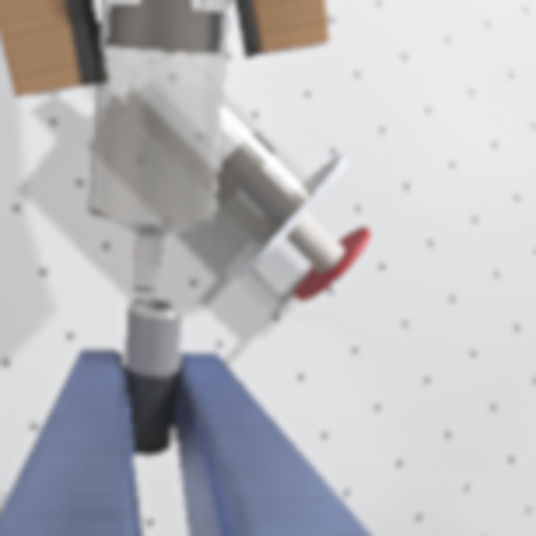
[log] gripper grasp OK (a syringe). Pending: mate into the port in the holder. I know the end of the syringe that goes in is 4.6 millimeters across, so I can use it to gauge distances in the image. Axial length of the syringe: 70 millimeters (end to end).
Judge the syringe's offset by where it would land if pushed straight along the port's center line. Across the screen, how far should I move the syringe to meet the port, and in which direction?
1.8 mm to the right
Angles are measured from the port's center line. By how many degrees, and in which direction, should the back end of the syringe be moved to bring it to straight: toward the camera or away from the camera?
5°, toward the camera
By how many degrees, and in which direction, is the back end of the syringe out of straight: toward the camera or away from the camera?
5°, away from the camera
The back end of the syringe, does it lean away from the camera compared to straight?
Yes
